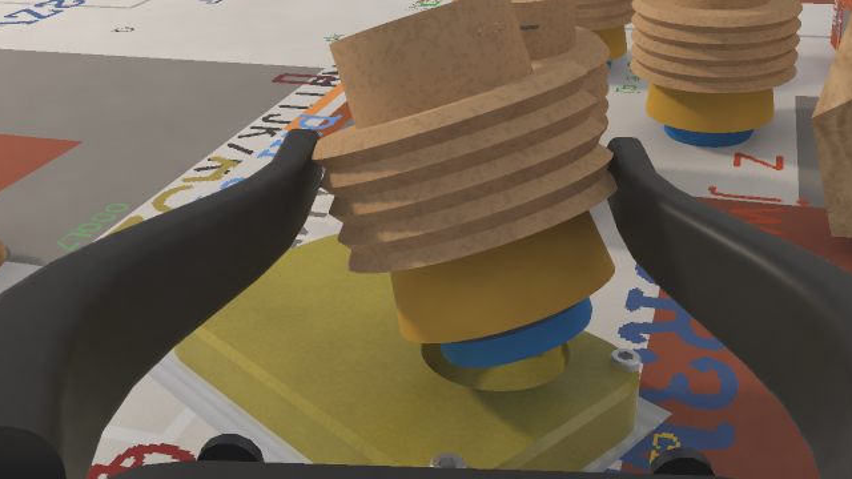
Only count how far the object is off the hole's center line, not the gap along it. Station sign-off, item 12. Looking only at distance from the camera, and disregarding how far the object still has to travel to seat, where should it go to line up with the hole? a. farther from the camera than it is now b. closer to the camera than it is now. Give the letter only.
a
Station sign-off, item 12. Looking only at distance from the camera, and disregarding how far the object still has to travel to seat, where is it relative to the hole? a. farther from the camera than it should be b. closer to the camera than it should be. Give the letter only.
b
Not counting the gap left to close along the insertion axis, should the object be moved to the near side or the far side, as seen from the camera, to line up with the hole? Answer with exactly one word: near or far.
far
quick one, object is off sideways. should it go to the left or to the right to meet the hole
to the left
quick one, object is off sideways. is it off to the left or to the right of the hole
to the right
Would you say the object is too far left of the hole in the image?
No
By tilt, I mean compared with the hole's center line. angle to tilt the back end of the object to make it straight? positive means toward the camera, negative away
+12°
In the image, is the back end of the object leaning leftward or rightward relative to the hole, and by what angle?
Leftward, 20°
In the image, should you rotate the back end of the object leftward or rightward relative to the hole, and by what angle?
Rightward, 20°
